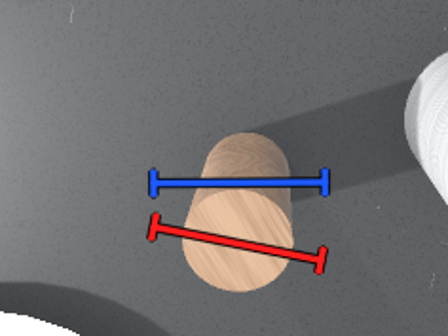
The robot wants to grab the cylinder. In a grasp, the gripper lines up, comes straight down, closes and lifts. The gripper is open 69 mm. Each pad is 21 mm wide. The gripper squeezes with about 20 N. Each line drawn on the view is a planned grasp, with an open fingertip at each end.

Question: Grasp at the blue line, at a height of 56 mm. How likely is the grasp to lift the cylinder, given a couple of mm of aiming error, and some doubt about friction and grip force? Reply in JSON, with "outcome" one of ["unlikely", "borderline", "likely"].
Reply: {"outcome": "likely"}
